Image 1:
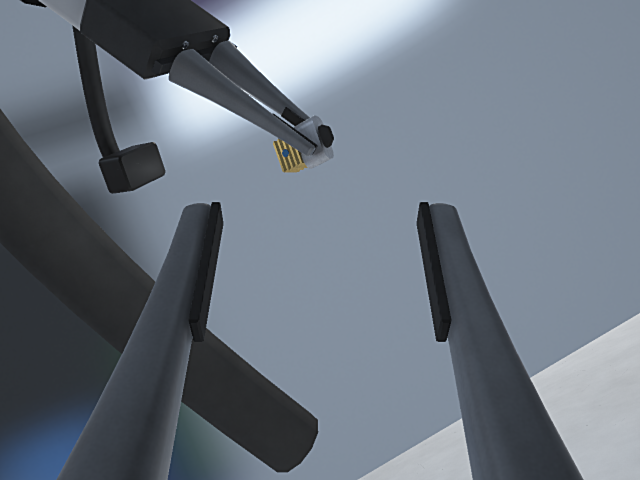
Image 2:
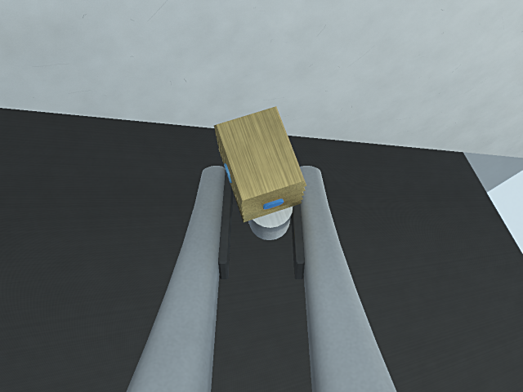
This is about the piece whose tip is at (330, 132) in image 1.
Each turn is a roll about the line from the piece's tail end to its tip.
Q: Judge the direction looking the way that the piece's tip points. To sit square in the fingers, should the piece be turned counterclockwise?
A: No

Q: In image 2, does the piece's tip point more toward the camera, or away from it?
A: Away
